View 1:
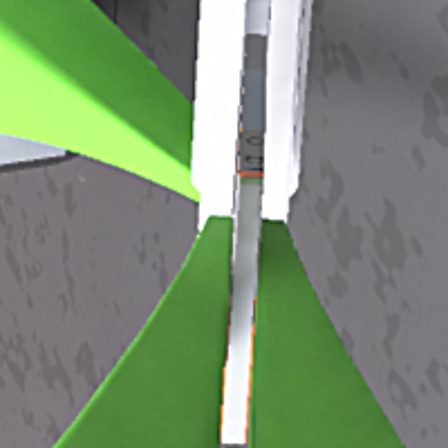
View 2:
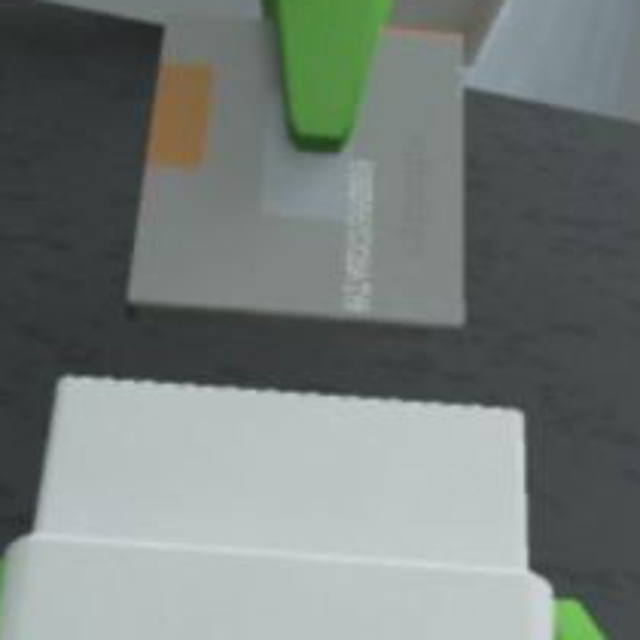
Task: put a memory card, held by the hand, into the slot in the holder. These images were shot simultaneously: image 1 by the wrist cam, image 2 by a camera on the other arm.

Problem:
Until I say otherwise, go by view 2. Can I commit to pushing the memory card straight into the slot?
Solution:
Yes. It's lined up and straight, so guide it straight in.
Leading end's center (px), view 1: (249, 148)
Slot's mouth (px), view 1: (250, 108)
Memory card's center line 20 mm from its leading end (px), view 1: (245, 243)
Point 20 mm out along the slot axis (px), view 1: (247, 192)
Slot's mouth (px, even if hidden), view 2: (287, 433)
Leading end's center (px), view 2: (294, 324)
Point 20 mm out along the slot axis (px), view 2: (301, 223)
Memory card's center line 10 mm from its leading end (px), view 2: (301, 224)
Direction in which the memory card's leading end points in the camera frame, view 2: [-0.05, 0.73, -0.68]
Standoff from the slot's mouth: 10.0 mm
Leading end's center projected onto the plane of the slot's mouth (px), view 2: (287, 433)
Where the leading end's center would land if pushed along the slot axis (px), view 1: (250, 108)
